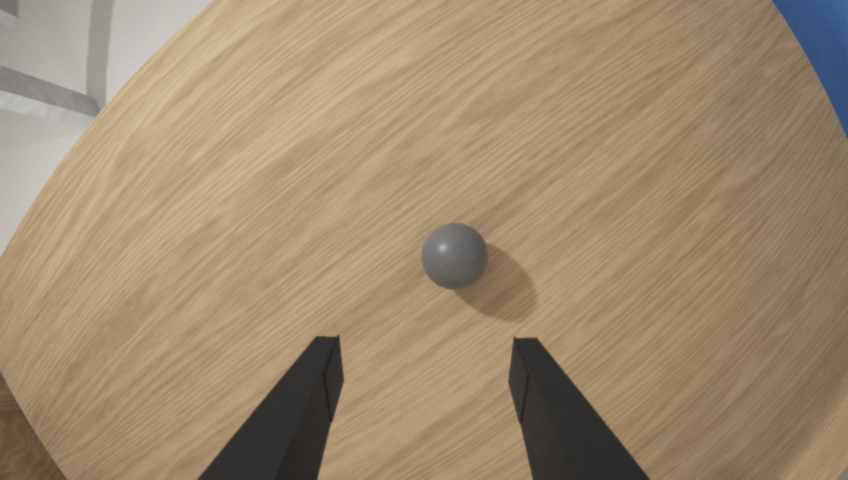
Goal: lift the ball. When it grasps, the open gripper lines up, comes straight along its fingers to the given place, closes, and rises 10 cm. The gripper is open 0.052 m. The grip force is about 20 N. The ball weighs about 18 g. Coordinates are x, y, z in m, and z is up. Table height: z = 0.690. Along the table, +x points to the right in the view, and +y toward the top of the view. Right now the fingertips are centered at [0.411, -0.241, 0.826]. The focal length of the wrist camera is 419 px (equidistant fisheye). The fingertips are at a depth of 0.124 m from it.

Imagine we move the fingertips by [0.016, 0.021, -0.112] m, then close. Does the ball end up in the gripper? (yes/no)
yes

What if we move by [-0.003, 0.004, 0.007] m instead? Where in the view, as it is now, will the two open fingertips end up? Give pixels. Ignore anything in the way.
[328, 353] and [507, 355]

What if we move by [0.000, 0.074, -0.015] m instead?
[348, 126] and [504, 127]

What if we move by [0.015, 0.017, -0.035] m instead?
[398, 287] and [532, 287]

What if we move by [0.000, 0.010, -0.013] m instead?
[348, 318] and [504, 319]
